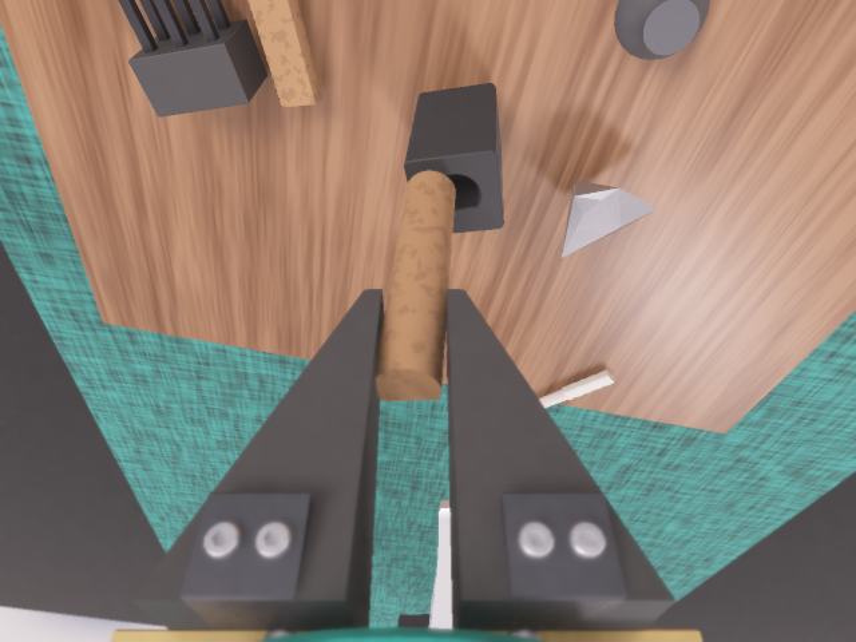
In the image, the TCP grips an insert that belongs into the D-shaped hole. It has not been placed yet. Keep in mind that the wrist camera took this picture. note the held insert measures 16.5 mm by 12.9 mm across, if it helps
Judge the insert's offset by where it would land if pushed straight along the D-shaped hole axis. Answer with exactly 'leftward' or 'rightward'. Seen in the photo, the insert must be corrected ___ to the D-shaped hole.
rightward

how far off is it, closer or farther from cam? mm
closer, 3.7 mm

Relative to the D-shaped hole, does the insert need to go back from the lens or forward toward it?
Back from the lens, 3.7 mm.

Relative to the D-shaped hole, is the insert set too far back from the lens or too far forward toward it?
Too far forward toward the lens, 3.7 mm.

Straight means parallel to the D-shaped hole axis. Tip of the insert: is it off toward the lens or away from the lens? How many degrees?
Toward the lens, 3°
